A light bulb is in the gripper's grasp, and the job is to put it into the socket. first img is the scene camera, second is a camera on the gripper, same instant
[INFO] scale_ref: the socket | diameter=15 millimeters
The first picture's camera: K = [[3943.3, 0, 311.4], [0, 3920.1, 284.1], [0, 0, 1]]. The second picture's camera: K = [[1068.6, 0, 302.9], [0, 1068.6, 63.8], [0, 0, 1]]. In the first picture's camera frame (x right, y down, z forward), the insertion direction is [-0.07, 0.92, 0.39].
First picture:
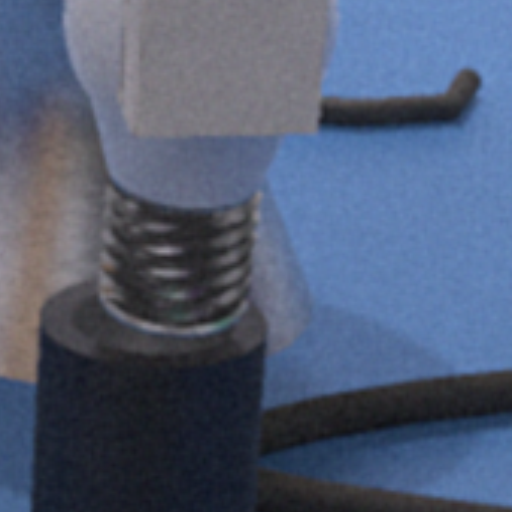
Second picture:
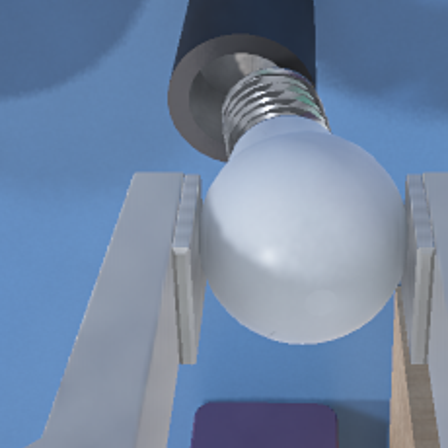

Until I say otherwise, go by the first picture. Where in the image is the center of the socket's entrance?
(153, 319)

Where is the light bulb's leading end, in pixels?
(172, 300)

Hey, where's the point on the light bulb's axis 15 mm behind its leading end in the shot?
(187, 157)

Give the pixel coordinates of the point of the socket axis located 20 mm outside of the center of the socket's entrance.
(165, 116)

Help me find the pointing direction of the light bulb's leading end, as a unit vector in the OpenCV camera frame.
[-0.10, 0.84, 0.53]

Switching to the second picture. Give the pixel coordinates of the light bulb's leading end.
(270, 110)

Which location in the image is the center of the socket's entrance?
(242, 101)

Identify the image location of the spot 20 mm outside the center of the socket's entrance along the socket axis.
(233, 180)

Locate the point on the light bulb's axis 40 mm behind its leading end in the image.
(319, 297)

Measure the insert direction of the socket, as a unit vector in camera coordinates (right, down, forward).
[0.00, -0.45, 0.89]

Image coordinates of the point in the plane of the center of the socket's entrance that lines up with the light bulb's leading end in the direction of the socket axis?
(271, 96)

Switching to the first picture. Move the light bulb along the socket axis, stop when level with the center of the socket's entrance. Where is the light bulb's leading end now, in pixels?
(170, 338)

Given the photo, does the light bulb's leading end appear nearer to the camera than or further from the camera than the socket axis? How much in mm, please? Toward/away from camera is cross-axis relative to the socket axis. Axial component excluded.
nearer, 4 mm

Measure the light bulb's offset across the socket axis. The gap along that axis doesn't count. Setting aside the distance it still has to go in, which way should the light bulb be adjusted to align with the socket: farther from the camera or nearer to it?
Farther

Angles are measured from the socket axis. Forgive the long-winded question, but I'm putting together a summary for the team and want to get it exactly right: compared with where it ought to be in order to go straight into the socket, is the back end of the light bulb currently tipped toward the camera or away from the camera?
Toward

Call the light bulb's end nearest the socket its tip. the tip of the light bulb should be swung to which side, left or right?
right

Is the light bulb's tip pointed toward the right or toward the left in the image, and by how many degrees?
Toward the left, 2.0°

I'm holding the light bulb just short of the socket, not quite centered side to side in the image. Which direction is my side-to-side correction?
Leftward.

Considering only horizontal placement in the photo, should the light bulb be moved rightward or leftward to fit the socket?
It should be moved leftward.

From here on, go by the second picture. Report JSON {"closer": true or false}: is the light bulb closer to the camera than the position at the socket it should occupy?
{"closer": true}

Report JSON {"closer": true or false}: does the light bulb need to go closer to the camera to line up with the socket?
{"closer": false}
